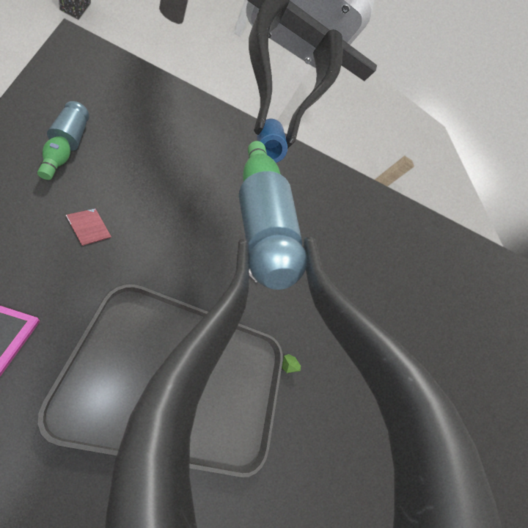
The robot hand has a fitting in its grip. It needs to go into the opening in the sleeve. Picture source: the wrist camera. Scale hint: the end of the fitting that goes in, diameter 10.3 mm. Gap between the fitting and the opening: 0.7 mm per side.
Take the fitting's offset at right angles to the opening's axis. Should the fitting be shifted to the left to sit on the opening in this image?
No
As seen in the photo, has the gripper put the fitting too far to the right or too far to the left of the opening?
It has put it too far to the left.
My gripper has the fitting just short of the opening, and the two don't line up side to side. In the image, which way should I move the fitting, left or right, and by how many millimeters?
Right, 9.4 mm
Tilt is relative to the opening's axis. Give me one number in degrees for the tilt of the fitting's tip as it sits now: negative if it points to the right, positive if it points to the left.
+3.8°
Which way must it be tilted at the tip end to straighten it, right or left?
right
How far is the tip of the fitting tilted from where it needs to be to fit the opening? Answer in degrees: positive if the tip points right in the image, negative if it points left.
-3.8°
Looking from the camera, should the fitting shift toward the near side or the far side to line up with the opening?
Far side
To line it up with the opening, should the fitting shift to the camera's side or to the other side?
the other side
